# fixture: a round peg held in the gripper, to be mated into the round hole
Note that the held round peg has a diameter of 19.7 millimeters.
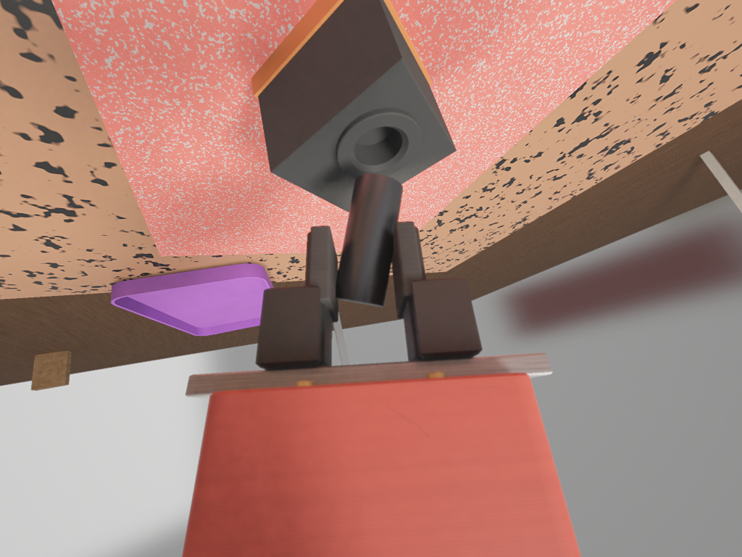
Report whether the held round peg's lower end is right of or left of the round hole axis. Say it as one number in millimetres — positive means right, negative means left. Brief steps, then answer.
Tip at (378, 186), round hole at (379, 151)
Gap along the axis ≈ 14.9 mm
Pushed straight in, it lands at (370, 156)
Its miss has a component of 10.6 px left
Scale that way ≈ 2.45 px/mm
Offset = 10.6 / 2.45 = 4.3 mm
So: -4.3
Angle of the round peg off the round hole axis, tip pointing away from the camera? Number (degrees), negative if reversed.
-5
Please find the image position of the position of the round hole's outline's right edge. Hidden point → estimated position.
(403, 142)
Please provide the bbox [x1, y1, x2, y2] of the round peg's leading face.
[354, 173, 403, 197]
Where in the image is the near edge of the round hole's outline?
(374, 133)
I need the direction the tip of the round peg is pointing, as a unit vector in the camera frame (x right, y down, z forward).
[0.17, -0.98, 0.13]
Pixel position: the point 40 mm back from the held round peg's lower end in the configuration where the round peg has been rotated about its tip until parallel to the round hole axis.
(406, 279)
